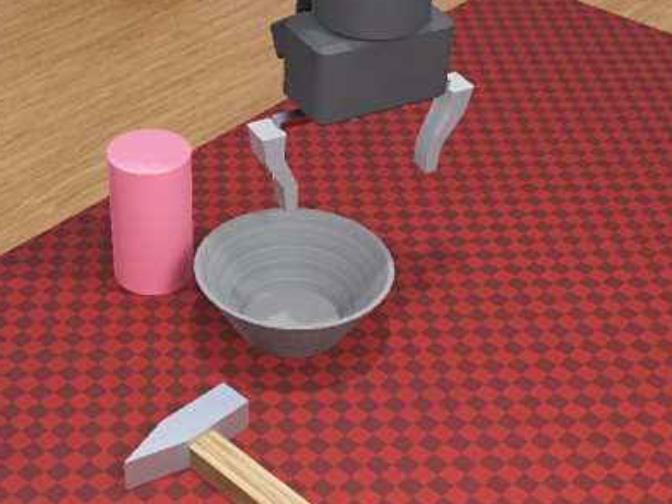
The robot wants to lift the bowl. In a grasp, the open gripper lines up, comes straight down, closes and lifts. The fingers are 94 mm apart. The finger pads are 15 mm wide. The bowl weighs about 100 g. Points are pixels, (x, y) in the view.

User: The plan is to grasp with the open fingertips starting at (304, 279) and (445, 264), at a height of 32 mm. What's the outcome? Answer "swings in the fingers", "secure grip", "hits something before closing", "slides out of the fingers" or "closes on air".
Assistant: swings in the fingers
